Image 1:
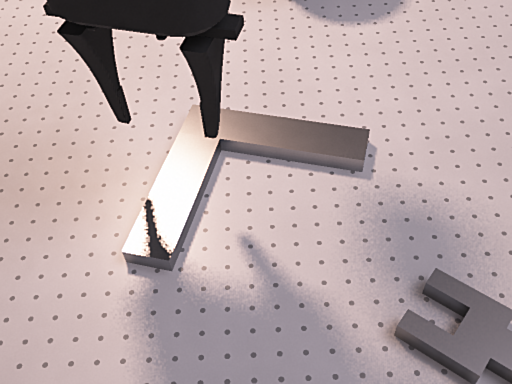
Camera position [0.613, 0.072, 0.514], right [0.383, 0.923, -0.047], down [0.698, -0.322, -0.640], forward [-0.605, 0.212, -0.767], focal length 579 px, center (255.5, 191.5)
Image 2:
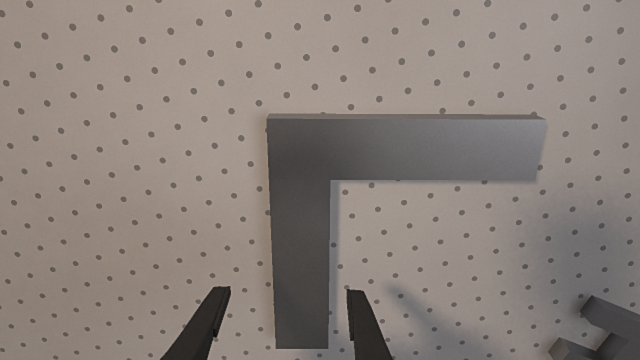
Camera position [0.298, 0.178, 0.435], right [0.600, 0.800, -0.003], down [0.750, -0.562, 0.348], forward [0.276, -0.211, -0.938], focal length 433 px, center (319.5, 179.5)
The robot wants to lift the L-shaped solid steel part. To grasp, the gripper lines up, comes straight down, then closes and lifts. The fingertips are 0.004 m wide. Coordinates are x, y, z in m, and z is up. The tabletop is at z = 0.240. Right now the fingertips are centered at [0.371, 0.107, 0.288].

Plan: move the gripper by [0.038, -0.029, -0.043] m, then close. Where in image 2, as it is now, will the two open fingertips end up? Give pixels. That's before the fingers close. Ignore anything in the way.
[252, 319] and [339, 321]

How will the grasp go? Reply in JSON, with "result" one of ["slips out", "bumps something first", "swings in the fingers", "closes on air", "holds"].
{"result": "swings in the fingers"}

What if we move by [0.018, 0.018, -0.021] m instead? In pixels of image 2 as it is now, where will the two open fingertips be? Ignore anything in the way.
[297, 268] and [400, 271]

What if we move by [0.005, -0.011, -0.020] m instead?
[228, 283] and [330, 286]
